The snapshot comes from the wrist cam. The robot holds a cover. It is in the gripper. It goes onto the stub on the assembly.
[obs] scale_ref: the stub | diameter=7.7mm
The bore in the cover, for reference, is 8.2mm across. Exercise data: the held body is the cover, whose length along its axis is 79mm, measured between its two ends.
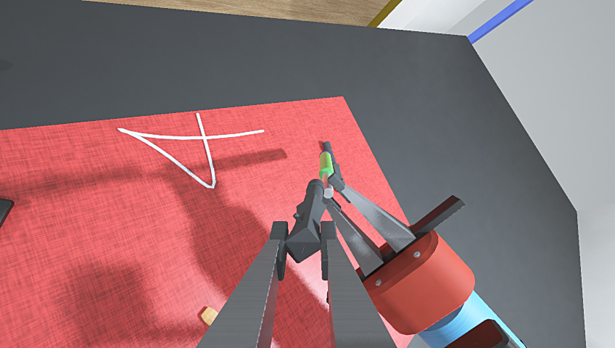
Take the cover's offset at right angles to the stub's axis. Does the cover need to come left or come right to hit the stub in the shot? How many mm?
Right, 8.4 mm
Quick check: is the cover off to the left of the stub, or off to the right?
It's off to the left.
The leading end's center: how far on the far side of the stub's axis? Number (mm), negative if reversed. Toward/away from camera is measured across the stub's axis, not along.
-5.0
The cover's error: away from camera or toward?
Toward the camera.
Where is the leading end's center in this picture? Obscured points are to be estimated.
(316,186)
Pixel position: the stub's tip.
(328,193)
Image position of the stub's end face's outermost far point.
(328,198)
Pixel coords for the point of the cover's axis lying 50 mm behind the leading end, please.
(309,216)
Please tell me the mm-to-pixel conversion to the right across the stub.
1.4
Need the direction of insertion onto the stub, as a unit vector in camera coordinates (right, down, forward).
[0.05, -0.26, 0.96]
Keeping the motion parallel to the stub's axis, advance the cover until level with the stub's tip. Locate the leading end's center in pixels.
(316,186)
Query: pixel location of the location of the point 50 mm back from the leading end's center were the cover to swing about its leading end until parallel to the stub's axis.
(314,216)
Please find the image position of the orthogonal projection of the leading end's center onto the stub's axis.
(328,193)
